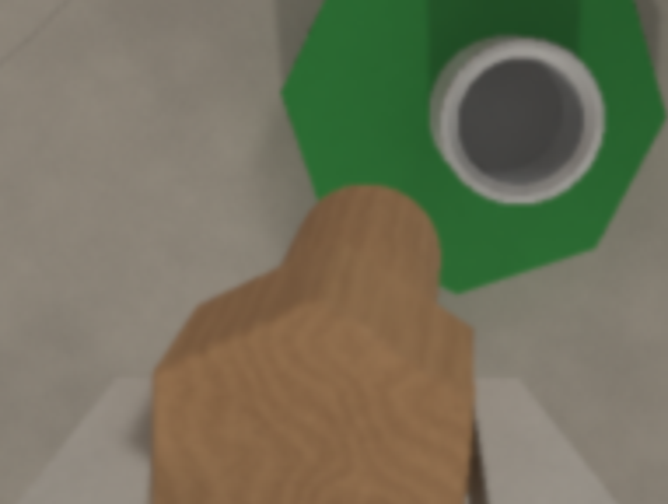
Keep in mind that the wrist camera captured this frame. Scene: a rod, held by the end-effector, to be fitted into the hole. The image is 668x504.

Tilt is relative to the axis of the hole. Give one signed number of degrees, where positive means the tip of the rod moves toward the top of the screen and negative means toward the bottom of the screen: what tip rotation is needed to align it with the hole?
-4.2
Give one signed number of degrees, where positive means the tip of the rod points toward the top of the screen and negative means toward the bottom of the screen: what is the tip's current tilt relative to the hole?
4.2
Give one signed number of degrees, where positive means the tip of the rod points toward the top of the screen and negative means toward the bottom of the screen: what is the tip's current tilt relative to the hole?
4.2
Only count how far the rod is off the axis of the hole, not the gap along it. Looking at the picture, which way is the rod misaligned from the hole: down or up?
Down
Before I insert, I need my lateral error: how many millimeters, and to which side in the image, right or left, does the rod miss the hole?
33 mm, left
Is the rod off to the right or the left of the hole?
It's off to the left.
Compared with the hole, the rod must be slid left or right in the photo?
Right
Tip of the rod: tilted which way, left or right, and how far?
5.2° to the right
